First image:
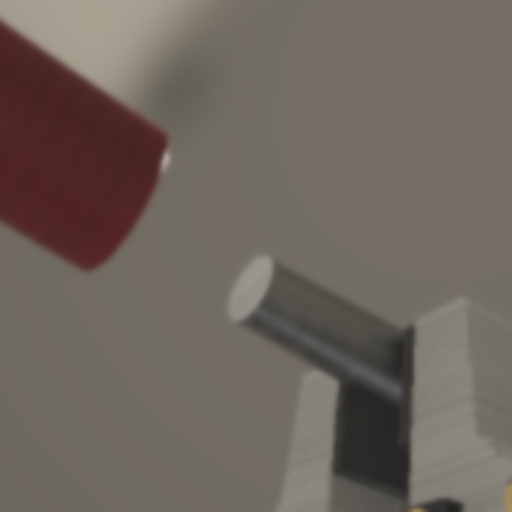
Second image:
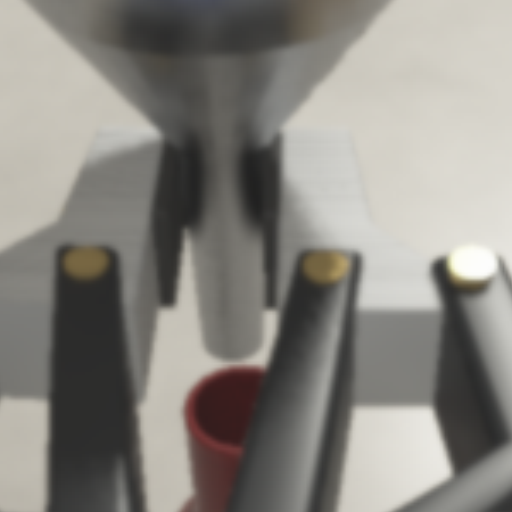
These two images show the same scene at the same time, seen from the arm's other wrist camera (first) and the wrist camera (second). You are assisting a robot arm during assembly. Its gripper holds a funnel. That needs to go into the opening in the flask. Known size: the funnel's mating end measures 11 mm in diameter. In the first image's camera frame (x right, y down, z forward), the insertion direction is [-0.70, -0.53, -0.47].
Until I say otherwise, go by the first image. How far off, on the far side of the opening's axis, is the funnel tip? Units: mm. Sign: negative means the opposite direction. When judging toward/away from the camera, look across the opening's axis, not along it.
-2
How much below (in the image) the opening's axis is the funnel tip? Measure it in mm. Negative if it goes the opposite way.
1
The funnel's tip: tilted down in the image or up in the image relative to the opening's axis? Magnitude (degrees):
0 deg
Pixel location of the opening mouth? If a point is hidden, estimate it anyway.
(124, 201)
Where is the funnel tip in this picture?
(249, 287)
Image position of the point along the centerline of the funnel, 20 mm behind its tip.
(373, 356)
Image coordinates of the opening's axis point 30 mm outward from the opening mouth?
(323, 318)
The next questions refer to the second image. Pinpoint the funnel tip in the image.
(233, 339)
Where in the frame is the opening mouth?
(243, 407)
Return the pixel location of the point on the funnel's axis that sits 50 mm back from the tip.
(217, 42)
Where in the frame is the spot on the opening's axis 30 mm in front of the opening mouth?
(235, 269)
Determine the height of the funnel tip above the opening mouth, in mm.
18 mm
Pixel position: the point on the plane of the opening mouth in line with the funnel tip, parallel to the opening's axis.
(238, 417)
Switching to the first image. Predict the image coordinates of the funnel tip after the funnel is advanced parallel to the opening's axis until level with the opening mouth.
(123, 212)
